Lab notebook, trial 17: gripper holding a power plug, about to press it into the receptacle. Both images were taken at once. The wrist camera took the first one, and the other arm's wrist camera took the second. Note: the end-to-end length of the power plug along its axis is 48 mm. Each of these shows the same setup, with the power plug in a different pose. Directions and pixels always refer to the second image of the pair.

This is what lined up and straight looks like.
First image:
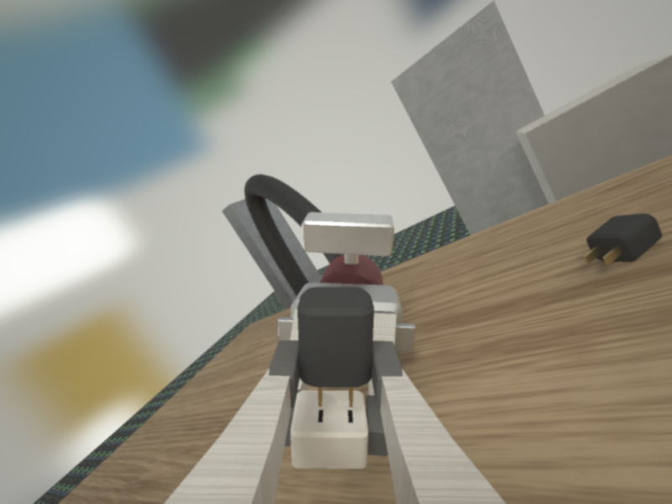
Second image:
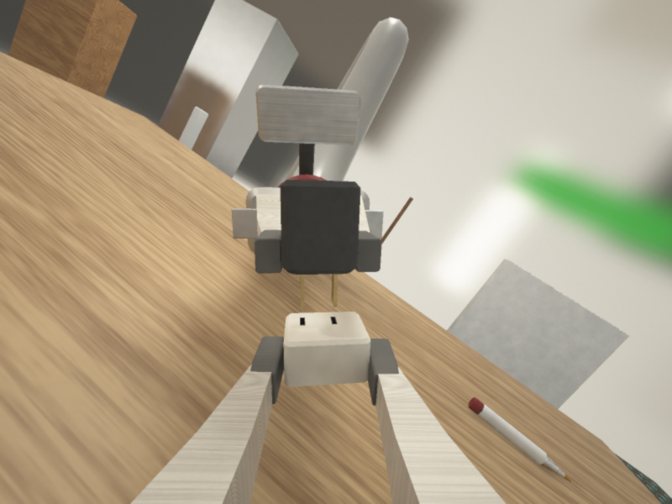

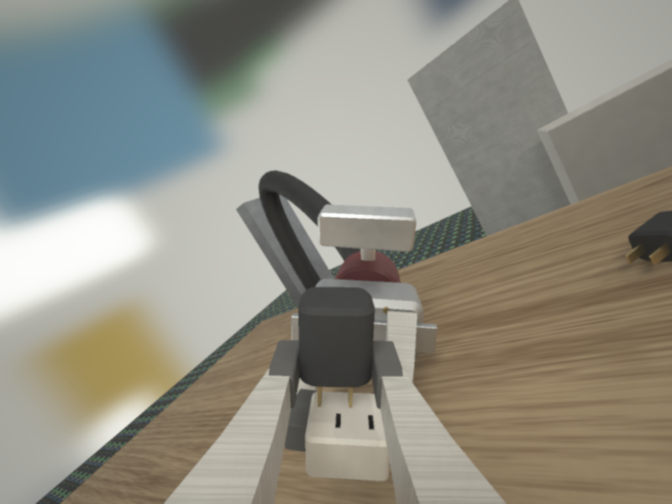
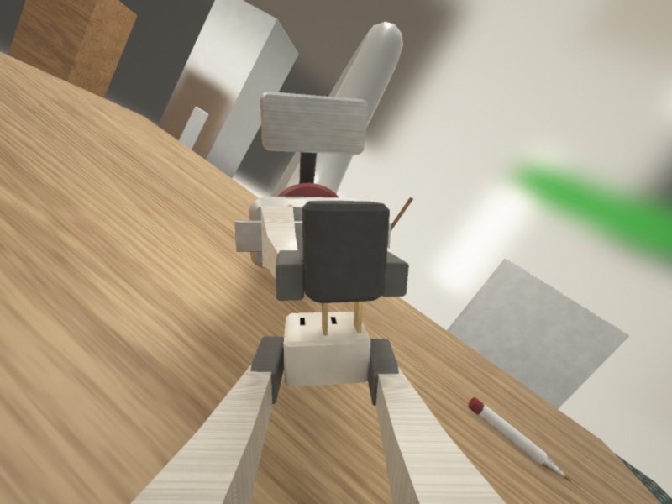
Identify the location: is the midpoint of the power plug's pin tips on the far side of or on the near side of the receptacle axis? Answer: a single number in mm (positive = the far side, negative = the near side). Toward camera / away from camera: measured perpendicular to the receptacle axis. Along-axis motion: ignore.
-8.1
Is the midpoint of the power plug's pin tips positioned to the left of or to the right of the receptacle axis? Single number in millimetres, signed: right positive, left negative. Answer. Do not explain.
9.1
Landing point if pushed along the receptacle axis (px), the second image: (341, 331)

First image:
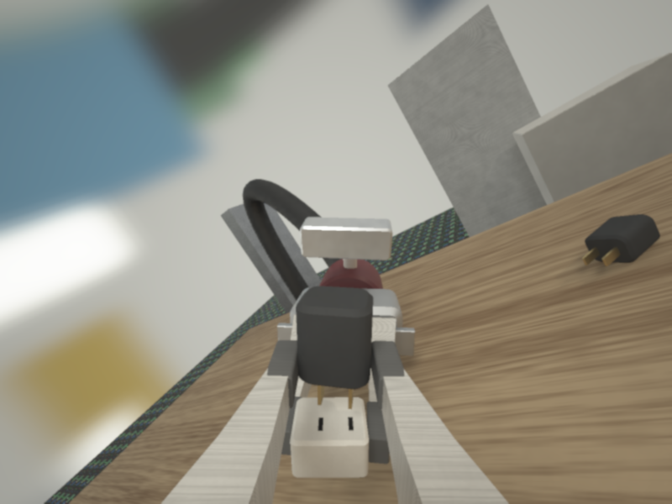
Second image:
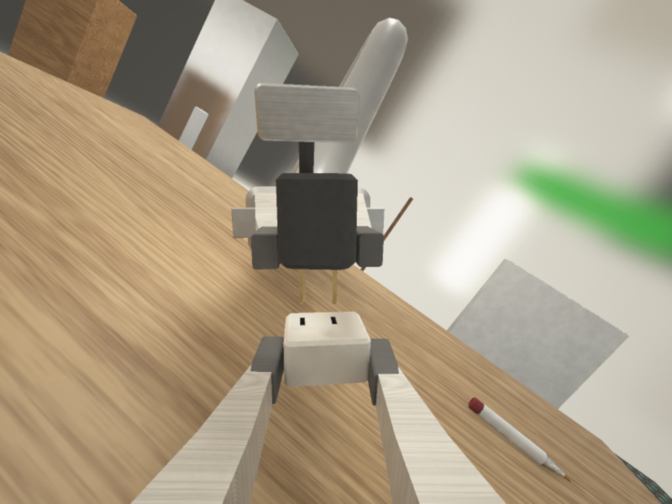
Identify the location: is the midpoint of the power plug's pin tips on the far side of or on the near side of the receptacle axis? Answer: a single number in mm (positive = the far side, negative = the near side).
-1.8
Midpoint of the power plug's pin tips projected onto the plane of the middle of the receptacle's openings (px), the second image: (318, 322)
